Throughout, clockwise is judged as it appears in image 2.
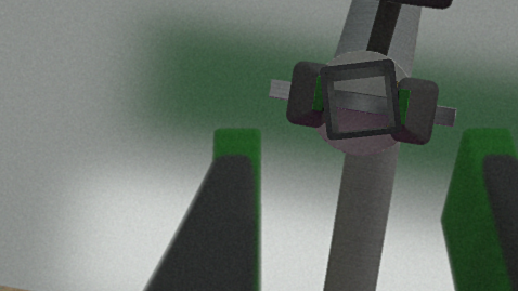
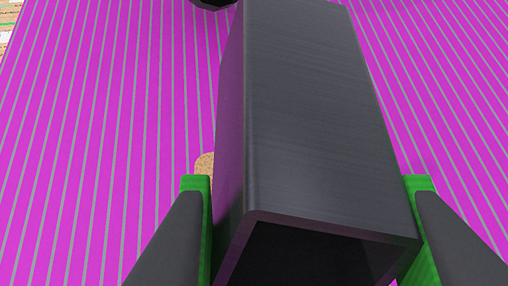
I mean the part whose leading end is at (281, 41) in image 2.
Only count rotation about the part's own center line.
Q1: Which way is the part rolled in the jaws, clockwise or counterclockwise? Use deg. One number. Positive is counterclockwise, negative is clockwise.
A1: -15.7
